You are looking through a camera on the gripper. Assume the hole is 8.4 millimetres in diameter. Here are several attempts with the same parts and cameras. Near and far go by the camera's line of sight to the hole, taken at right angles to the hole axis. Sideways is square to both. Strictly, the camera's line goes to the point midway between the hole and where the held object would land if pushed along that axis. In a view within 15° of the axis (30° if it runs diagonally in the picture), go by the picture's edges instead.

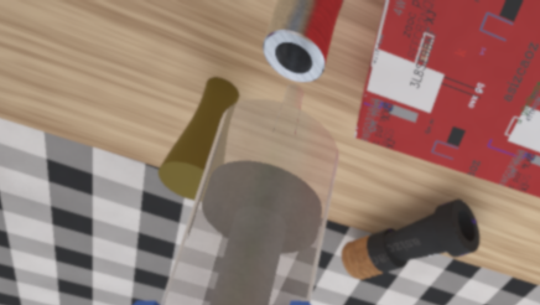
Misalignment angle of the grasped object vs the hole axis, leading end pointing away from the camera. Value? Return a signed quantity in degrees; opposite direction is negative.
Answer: -1

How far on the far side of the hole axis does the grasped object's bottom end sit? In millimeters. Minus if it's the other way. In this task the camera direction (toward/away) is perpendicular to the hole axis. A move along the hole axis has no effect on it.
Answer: +0.6
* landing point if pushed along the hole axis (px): (302, 64)

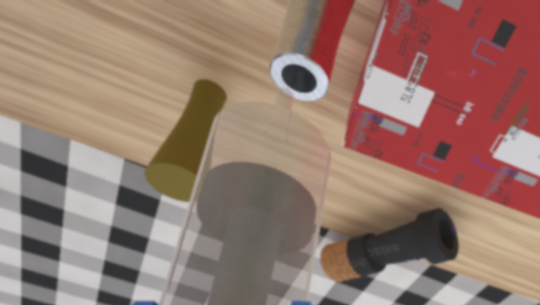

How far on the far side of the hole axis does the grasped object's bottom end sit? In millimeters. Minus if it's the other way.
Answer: -3.9
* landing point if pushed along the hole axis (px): (294, 63)

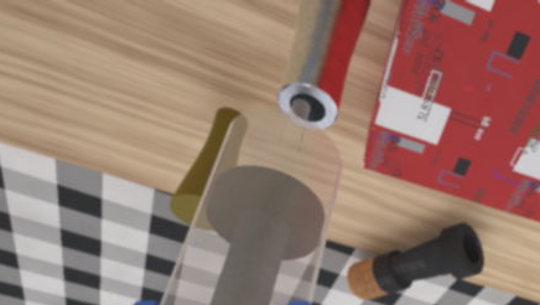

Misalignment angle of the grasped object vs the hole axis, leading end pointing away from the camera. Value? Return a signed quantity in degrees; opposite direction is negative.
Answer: +2

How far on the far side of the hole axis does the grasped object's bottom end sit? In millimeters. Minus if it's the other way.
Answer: -1.8
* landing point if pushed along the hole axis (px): (303, 100)

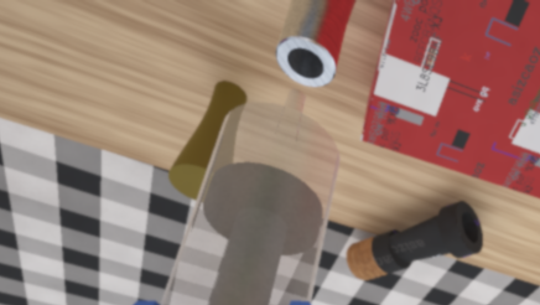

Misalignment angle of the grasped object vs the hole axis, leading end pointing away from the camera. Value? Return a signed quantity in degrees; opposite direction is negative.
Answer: 0

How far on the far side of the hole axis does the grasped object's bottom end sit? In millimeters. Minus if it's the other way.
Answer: 0.0
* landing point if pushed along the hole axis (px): (305, 63)

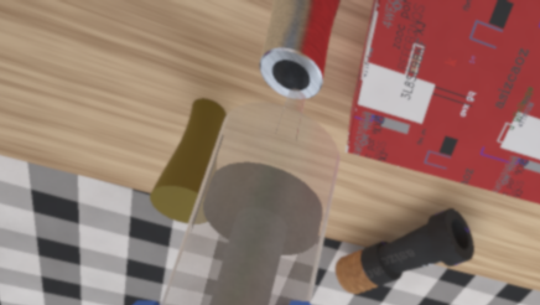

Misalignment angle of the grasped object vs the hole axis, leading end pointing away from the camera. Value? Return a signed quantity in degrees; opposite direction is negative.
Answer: -2

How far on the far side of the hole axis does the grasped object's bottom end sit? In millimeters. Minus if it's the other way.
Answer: +0.9
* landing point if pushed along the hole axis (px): (299, 81)

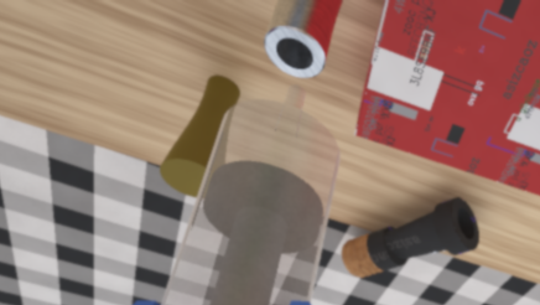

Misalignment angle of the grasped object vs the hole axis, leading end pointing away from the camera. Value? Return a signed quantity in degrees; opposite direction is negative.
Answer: -1
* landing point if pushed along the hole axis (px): (306, 58)

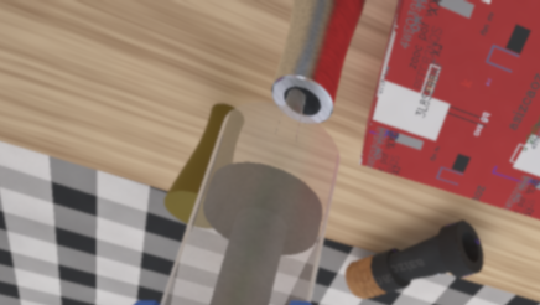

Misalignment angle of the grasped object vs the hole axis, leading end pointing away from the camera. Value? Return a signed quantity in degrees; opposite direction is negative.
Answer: 0

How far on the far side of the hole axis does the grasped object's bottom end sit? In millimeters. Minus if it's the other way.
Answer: -1.3
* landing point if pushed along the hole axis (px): (297, 94)
